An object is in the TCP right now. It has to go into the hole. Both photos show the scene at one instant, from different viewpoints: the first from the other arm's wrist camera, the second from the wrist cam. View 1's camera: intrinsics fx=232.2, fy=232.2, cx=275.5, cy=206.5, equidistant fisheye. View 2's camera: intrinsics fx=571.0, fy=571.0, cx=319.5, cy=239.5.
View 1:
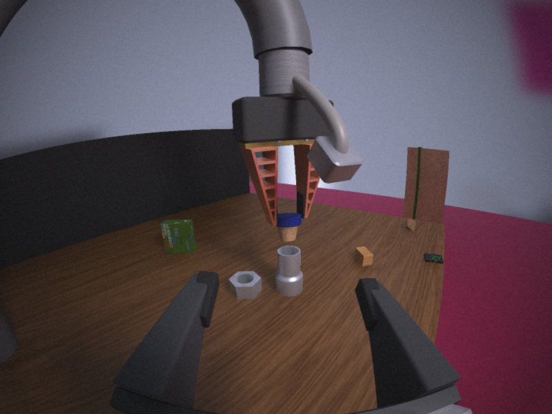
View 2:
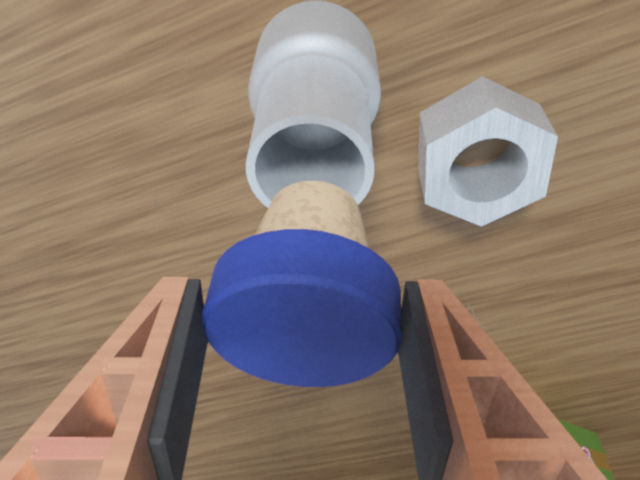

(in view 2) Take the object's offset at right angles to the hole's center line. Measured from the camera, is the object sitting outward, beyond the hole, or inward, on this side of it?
Inward

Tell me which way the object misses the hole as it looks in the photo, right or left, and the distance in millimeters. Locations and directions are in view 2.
Right, 1.6 millimeters

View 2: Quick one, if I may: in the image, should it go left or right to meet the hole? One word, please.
left

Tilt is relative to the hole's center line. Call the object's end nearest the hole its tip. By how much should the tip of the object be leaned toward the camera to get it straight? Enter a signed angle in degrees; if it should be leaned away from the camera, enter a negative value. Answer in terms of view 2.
-7.0°

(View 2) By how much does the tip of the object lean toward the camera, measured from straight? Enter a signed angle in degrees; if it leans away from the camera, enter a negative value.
7.0°

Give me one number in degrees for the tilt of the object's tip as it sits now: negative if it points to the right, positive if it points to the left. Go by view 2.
-3.0°

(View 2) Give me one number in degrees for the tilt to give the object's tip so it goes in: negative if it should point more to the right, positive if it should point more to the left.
+3.0°
